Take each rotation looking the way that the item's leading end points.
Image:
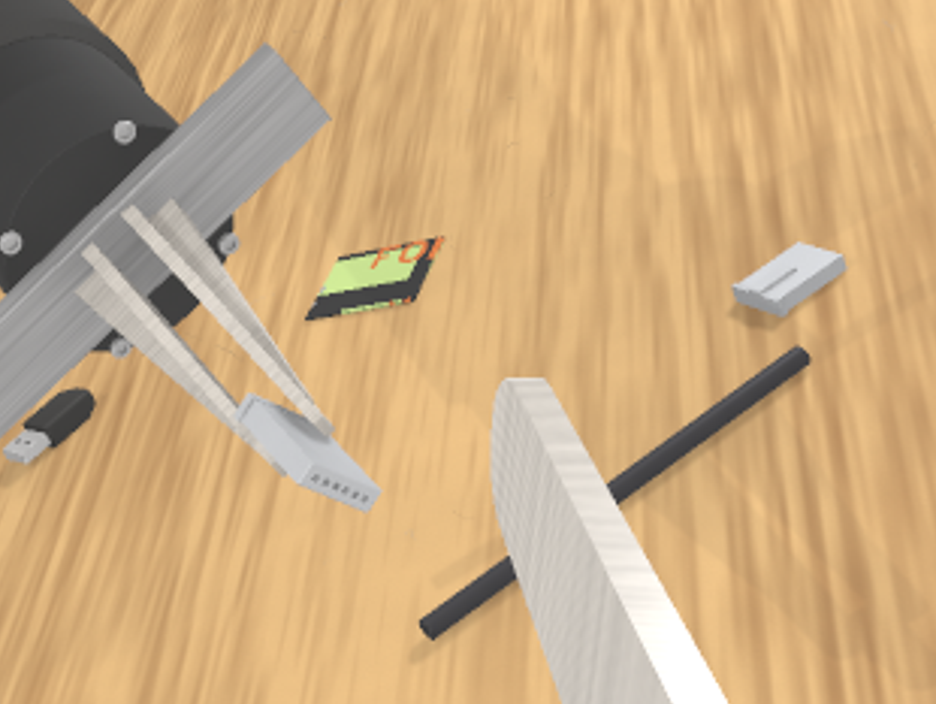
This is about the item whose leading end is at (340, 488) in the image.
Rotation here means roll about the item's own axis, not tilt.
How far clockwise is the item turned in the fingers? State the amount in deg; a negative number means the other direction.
17
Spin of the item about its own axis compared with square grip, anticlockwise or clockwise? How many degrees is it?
Clockwise, 17 deg
